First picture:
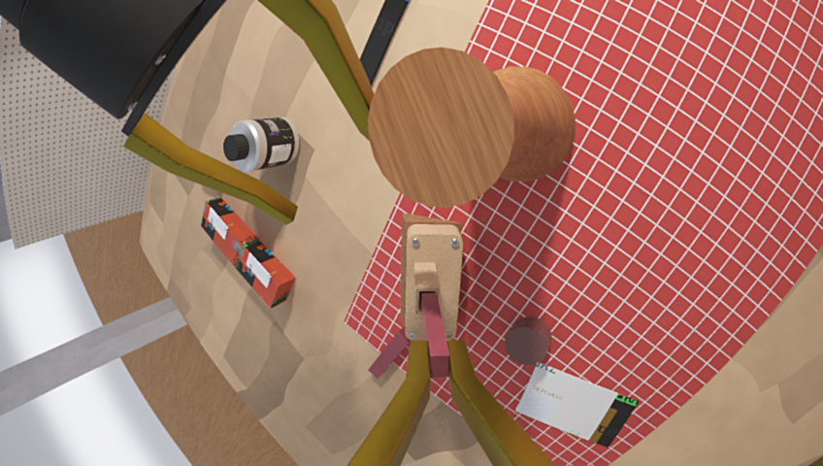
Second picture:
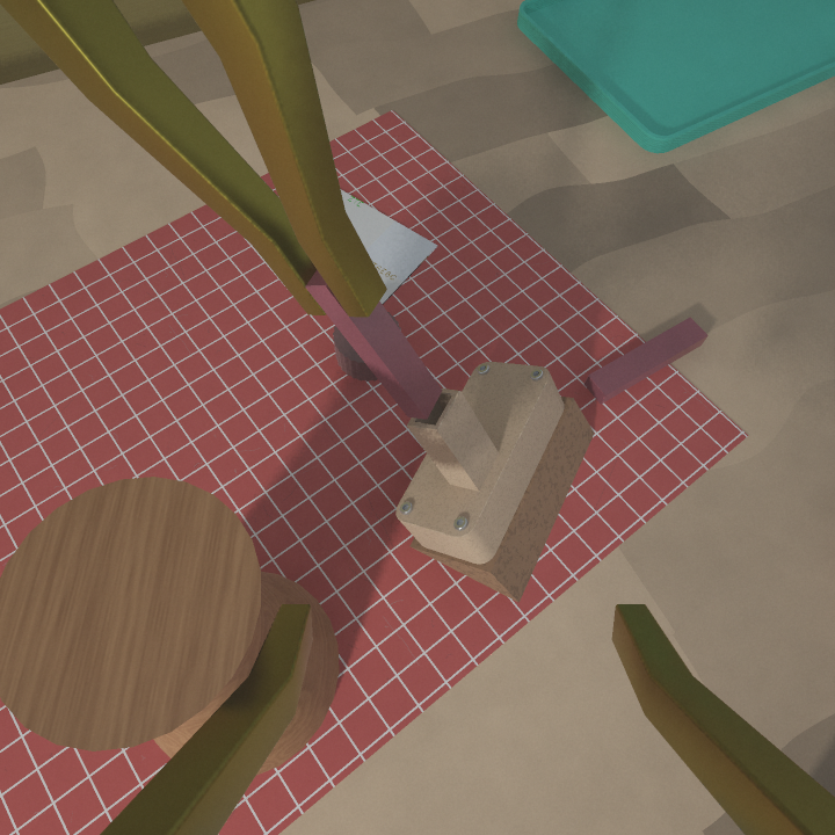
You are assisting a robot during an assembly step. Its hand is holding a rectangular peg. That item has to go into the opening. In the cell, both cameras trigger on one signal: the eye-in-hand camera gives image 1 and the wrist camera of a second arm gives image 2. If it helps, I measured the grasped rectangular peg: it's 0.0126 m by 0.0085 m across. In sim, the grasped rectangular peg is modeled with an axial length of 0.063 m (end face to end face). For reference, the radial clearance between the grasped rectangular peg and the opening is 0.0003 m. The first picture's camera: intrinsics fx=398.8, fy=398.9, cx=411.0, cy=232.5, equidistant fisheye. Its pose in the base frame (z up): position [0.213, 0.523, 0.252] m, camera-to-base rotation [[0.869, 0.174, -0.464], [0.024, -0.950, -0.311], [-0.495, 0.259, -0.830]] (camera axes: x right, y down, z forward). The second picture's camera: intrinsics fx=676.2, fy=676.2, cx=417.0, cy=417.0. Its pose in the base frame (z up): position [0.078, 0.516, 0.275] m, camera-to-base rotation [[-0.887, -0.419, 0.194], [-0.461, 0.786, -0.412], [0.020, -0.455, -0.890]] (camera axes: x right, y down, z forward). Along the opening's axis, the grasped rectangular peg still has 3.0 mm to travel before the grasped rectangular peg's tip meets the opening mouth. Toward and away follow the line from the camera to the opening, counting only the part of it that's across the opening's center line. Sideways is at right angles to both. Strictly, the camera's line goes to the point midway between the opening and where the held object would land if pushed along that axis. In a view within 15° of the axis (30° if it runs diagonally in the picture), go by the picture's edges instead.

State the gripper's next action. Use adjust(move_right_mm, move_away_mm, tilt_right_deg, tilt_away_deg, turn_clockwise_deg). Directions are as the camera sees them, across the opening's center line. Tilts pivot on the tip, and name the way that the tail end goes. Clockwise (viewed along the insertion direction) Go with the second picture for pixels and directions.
adjust(1.5, -0.3, 2, 0, 1)
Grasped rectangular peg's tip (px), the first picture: (429, 302)
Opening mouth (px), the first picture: (426, 301)
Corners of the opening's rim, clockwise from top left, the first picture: (419, 291), (435, 291), (433, 311), (418, 311)
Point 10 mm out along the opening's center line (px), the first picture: (427, 309)
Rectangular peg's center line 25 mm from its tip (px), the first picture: (432, 323)
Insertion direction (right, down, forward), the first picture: [-0.01, -0.31, 0.95]
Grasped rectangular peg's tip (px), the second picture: (425, 404)
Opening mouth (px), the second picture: (433, 407)
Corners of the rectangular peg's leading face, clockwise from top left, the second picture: (423, 389), (442, 391), (427, 420), (408, 417)
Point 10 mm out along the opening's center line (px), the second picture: (420, 389)
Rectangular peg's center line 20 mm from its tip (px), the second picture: (398, 367)
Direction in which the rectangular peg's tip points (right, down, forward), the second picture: [0.46, 0.59, 0.67]
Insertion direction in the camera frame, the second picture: [0.43, 0.60, 0.67]
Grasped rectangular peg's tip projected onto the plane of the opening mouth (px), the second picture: (429, 409)
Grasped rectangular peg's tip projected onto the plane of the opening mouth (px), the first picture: (428, 300)
